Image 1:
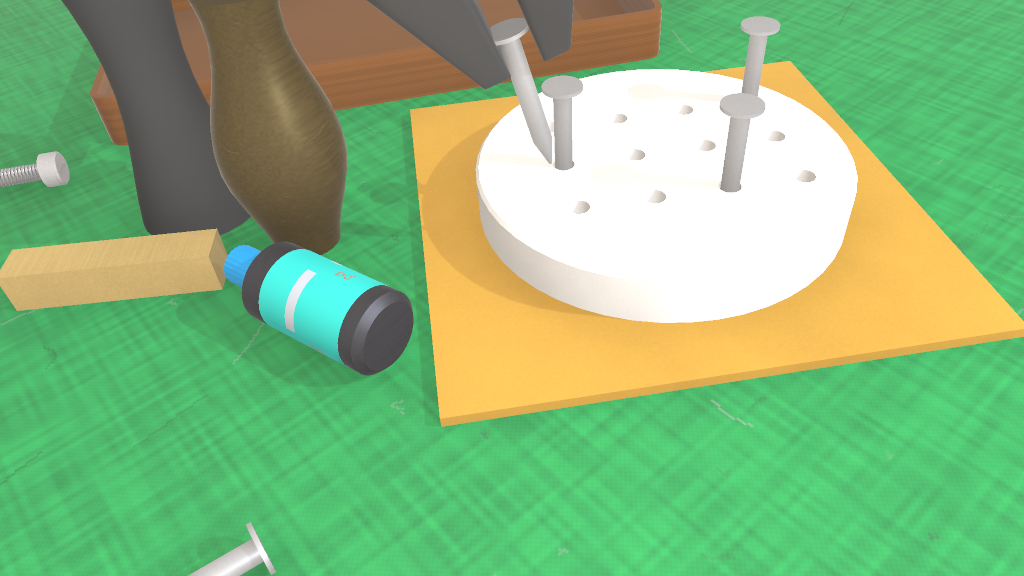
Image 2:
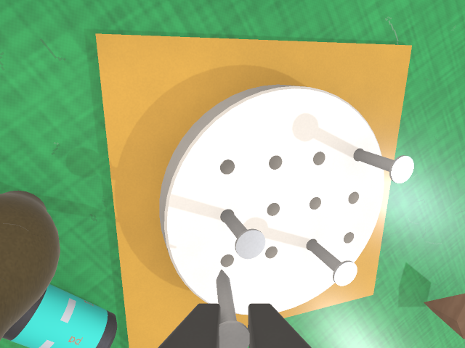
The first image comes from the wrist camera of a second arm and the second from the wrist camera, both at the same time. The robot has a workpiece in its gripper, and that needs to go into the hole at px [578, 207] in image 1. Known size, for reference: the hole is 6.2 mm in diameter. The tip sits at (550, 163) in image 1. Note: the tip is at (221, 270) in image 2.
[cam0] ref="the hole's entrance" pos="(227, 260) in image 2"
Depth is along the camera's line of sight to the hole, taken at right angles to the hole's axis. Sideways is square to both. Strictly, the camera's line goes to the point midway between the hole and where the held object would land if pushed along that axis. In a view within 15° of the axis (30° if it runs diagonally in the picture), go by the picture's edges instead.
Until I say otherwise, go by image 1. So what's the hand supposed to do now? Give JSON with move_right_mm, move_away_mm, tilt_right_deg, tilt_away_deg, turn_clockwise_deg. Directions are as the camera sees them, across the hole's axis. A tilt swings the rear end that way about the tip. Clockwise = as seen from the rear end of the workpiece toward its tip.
{"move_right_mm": 7.3, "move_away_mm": -3.1, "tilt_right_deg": 14, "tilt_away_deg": -1, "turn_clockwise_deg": 0}
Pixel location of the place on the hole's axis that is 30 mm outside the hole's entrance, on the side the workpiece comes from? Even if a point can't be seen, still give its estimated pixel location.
(578, 109)
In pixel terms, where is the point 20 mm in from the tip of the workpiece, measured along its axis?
(528, 97)
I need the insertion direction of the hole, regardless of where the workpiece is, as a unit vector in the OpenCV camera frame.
[0.06, 0.73, 0.68]
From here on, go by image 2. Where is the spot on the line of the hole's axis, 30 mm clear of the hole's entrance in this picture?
(254, 304)
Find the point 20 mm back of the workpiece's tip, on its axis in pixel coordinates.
(225, 300)
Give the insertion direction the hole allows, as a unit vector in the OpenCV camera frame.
[-0.34, -0.28, 0.90]
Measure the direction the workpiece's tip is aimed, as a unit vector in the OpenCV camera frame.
[-0.10, -0.24, 0.97]
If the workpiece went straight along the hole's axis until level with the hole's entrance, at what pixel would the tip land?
(212, 254)
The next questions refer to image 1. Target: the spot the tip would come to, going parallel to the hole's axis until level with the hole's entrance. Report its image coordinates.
(552, 201)
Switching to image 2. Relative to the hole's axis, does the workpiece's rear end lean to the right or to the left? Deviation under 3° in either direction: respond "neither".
Left
